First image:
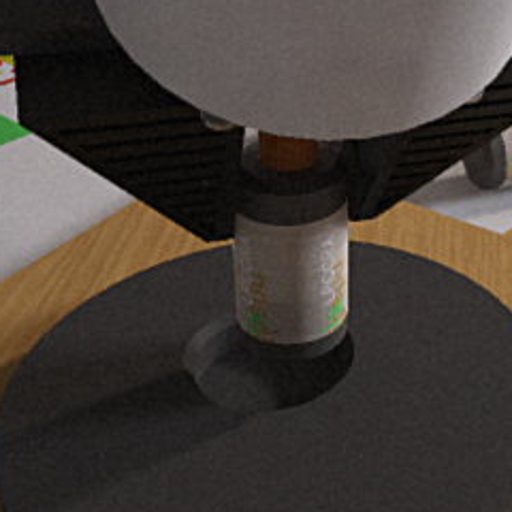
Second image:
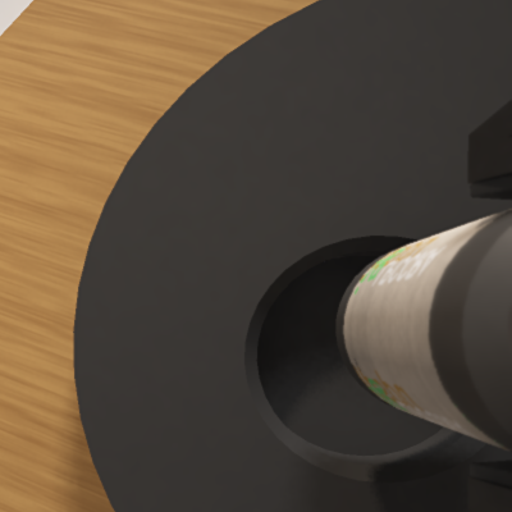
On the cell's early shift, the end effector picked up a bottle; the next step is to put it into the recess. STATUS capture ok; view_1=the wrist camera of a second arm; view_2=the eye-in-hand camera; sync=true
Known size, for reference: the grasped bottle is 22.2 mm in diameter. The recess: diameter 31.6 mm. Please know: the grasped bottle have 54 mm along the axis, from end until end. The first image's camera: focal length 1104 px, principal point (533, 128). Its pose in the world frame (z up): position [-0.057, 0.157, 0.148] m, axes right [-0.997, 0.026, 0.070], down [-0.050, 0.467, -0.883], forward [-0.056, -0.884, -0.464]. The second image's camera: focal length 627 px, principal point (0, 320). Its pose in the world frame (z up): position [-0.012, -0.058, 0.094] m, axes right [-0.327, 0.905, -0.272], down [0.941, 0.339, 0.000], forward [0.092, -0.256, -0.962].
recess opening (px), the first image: (269, 353)
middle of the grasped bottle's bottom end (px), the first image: (293, 334)
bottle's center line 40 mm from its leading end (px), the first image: (288, 168)
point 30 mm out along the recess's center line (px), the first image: (263, 235)
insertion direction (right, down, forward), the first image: [-0.07, 0.88, 0.46]
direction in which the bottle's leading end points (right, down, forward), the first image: [-0.08, 0.88, 0.46]
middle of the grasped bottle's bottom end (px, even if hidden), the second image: (425, 328)
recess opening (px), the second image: (376, 359)
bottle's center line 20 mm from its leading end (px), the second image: (500, 329)
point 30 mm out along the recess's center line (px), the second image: (469, 377)
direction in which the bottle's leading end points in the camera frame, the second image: [0.27, 0.01, 0.96]
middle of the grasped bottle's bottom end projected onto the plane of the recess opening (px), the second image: (406, 328)
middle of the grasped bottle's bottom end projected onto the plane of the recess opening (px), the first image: (294, 361)
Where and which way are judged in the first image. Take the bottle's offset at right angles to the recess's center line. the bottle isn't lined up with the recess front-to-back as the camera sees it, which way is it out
forward, toward the camera
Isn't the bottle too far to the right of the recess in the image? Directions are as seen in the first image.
Yes
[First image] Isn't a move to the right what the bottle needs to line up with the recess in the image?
No
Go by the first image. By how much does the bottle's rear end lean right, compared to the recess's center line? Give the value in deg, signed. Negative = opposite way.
1
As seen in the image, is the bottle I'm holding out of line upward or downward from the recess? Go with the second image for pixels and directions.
upward
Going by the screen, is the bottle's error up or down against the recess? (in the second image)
The error is up on the screen.
